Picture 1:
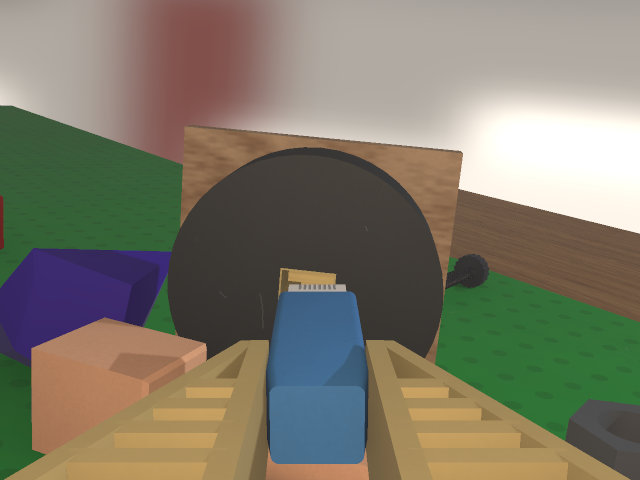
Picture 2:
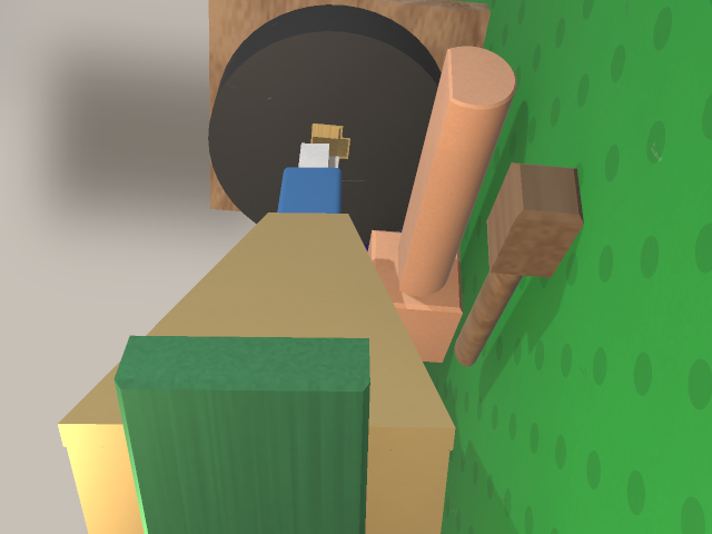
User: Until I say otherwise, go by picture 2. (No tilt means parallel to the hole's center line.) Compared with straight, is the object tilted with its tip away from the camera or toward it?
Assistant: It's tilted with its tip away from the camera.
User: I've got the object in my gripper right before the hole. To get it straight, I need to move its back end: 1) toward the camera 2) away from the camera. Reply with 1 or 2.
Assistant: 2
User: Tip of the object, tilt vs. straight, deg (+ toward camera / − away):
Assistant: -5°
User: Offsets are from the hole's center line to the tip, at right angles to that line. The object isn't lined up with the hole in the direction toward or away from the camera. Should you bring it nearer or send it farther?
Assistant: Farther
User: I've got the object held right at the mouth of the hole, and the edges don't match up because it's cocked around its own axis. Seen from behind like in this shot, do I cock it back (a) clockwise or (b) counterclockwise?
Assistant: a
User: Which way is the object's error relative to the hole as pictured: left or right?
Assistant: Left
